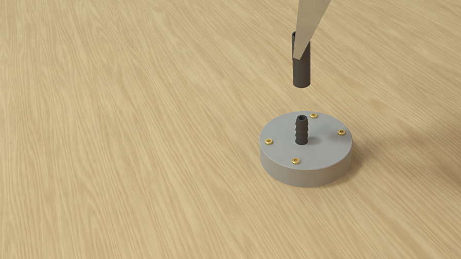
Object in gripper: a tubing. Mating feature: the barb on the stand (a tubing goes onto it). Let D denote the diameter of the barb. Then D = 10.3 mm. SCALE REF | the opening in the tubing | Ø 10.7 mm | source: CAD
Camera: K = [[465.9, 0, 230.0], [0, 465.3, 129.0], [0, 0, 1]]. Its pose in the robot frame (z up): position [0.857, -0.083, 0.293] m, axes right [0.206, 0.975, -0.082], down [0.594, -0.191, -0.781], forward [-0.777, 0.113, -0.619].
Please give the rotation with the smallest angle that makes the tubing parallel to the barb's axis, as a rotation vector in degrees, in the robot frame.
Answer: [-1, 1, 0]

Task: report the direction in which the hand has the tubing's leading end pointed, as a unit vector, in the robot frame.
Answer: [0.02, 0.02, -1.00]

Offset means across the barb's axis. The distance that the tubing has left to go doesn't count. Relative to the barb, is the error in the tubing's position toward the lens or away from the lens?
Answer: Away from the lens

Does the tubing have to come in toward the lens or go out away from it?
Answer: in

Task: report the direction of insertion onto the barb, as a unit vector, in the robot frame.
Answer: [0.00, 0.00, -1.00]
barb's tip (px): (302, 118)
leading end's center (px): (301, 83)
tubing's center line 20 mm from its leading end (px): (301, 60)
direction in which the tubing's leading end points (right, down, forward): [0.11, 0.79, 0.61]
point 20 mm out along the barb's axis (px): (302, 96)
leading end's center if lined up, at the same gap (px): (302, 86)
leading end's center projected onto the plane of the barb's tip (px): (301, 114)
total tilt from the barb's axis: 2 degrees
